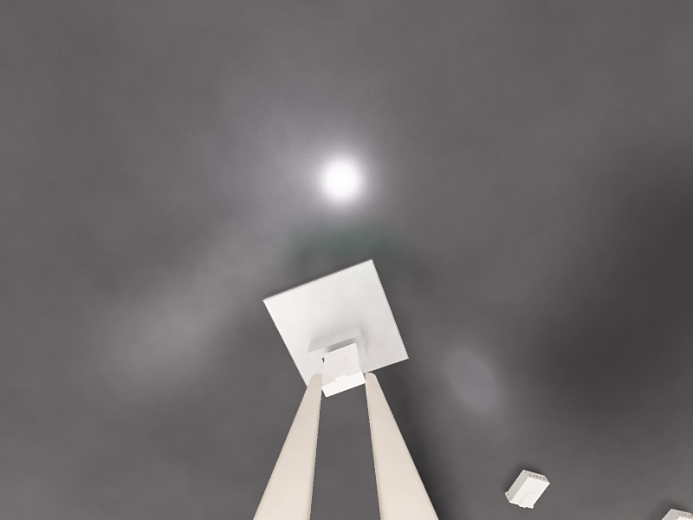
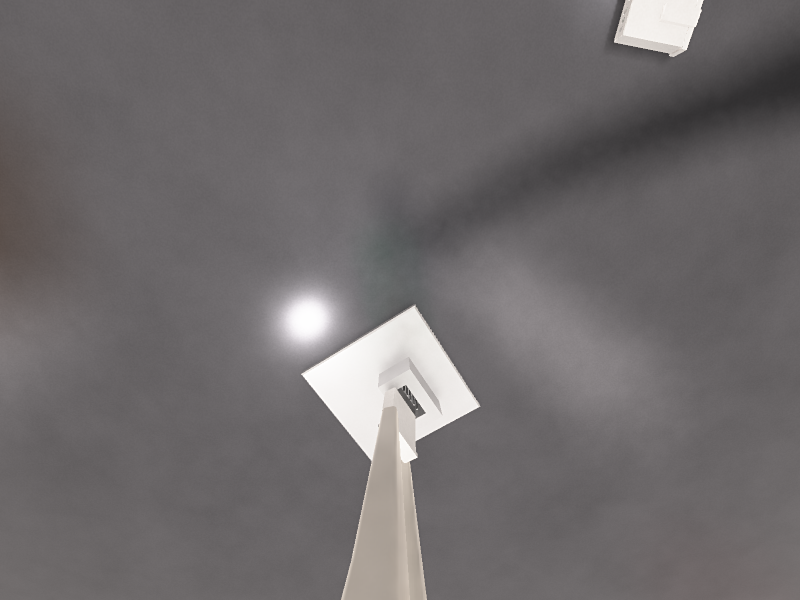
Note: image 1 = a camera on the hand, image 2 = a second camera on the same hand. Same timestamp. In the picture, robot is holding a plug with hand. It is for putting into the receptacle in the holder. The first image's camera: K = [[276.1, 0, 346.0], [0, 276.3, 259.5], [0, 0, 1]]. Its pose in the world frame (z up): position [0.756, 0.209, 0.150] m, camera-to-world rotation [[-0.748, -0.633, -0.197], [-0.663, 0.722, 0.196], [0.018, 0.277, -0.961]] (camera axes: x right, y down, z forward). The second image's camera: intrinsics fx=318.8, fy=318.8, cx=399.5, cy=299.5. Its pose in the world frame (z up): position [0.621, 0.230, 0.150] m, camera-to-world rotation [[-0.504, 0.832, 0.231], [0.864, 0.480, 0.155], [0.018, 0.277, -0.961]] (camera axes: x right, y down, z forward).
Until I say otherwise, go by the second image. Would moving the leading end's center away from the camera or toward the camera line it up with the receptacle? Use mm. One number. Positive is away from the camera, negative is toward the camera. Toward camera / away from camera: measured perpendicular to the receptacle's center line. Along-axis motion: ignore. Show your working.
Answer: The second image: leading end at x=400, y=403, receptacle at x=410, y=402
The first image: leading end at x=341, y=352, receptacle at x=338, y=357
Let g be the gap along the axis, d the offset away from the second image's camera, and s the offset to the right in the second image
s ≈ -5.0 mm
In the second image it looks 0.4 mm out along the axis: 0.56 g + 0.83 d + 0.02 s = 0.4
In the first image it looks 1.6 mm across the axis (right is positive): -0.99 d - 0.12 s = 1.6
Solving: g = 2.4 mm, d = -1.0 mm
Final answer: 1.0

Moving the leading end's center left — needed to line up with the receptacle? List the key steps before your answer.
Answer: Leading end at x=400, y=403, receptacle at x=410, y=402
Gap along the axis ≈ 2.4 mm
Pushed straight in, it lands at x=400, y=401
Its miss has a component of 10.6 px left
Scale that way ≈ 2.09 px/mm
Offset = 10.6 / 2.09 = 5.1 mm
Final answer: no

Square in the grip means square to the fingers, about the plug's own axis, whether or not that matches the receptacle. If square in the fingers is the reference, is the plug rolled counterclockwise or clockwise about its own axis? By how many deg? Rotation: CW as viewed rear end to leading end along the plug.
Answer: 20 deg counterclockwise

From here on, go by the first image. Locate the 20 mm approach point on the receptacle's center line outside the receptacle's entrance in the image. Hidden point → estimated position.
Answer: x=338, y=382

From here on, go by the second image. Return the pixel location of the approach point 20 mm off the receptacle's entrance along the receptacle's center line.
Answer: x=413, y=430

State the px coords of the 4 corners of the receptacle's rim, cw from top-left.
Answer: x=395, y=390, x=405, y=384, x=426, y=413, x=415, y=418

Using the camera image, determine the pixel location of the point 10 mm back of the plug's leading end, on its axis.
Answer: x=399, y=416

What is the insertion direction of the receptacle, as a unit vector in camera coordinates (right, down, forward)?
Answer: [-0.02, -0.28, 0.96]

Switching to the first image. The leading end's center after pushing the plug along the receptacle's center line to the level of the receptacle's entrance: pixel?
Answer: x=341, y=349

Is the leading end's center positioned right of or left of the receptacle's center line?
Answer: right
